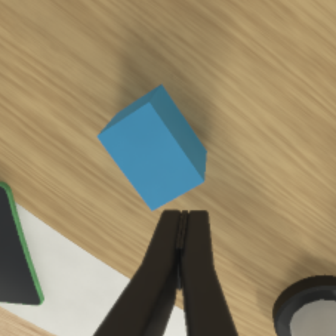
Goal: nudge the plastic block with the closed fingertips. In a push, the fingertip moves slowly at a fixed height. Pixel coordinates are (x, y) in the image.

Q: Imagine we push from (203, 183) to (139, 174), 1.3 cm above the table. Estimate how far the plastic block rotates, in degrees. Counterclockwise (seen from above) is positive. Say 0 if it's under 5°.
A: -33
